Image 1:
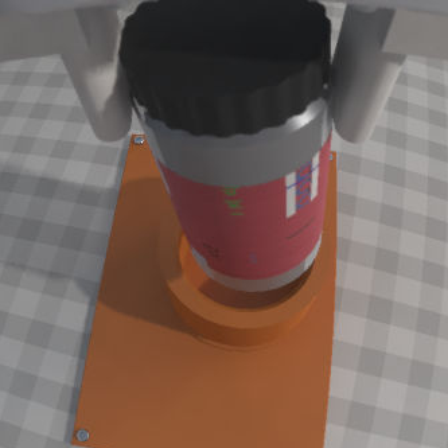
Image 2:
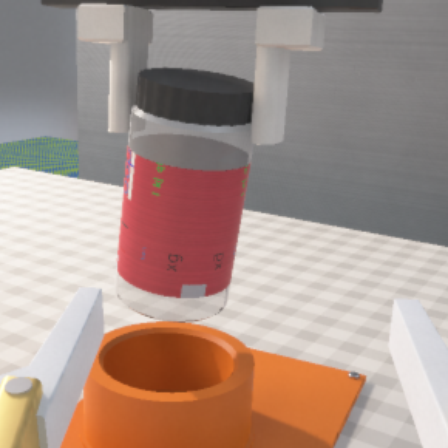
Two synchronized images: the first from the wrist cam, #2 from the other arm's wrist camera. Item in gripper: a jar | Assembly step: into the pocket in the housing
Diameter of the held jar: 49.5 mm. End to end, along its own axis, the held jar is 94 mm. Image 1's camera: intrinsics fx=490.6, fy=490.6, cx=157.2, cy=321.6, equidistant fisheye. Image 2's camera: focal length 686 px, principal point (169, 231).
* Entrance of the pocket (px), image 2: (168, 356)
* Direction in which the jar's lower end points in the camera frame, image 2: [-0.12, 0.92, 0.38]
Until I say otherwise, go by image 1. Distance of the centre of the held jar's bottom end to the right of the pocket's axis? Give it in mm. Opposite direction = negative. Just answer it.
3.4
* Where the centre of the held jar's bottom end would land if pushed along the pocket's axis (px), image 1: (251, 259)
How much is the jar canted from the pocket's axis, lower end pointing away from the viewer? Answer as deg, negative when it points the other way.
-2
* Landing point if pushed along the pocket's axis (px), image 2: (169, 348)
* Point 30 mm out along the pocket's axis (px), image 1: (248, 209)
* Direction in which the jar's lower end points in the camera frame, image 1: [0.24, 0.32, 0.92]
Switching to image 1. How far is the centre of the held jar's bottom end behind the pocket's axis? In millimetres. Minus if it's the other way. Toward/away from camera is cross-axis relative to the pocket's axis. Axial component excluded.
-6.8
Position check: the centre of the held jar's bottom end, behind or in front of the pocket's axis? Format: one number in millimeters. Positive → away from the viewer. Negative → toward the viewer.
-6.8
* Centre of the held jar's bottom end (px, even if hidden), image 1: (255, 232)
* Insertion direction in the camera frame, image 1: [0.12, 0.27, 0.96]
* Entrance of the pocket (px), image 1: (244, 243)
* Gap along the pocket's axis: 25.6 mm
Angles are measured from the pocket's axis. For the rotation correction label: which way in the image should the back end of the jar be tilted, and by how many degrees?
Right, 8°
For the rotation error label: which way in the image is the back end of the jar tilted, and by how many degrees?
Left, 8°
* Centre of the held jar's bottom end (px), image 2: (170, 295)
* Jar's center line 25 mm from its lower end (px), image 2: (177, 243)
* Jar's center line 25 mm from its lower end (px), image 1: (250, 195)
